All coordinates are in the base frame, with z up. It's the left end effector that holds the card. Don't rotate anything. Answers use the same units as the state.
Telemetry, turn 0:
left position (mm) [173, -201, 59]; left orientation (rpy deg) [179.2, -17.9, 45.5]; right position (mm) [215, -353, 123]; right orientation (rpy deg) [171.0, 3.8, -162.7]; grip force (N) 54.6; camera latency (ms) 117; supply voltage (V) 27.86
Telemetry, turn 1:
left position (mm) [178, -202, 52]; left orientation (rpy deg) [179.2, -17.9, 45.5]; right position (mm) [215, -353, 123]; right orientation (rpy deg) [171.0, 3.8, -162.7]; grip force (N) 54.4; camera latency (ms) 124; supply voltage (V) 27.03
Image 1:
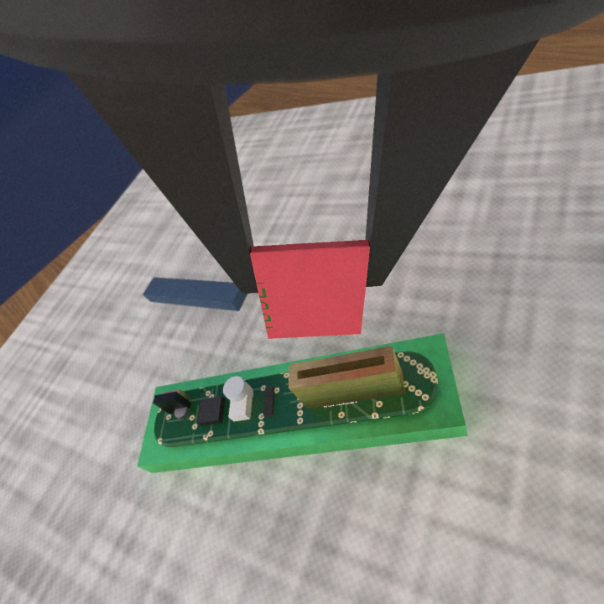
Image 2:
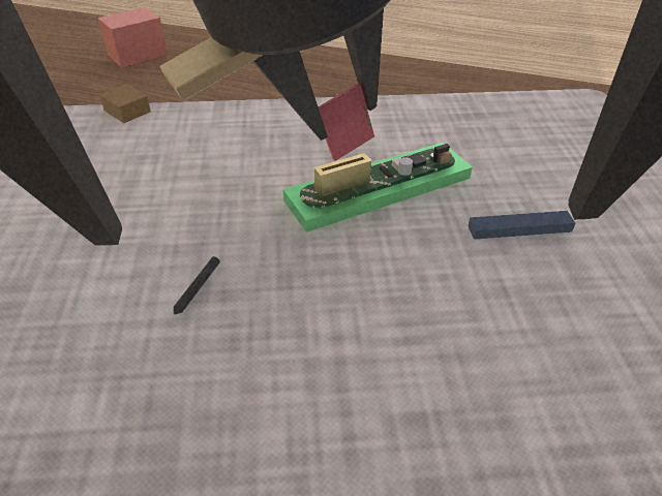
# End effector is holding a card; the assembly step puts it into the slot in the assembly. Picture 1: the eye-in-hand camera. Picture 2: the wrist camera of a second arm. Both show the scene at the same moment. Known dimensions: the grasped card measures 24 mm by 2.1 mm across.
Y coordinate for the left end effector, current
-202
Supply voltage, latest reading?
27.03 V
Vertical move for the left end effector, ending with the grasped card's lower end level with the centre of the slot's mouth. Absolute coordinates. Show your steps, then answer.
Now at [178, -202, 52]
Move by [0, 0, -11]
x: 178 + 0 = 178
y: -202 + 0 = -202
z: 52 - 11 = 41
So: [178, -202, 41]
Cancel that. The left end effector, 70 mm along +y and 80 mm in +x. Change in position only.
[80, 70, 0]
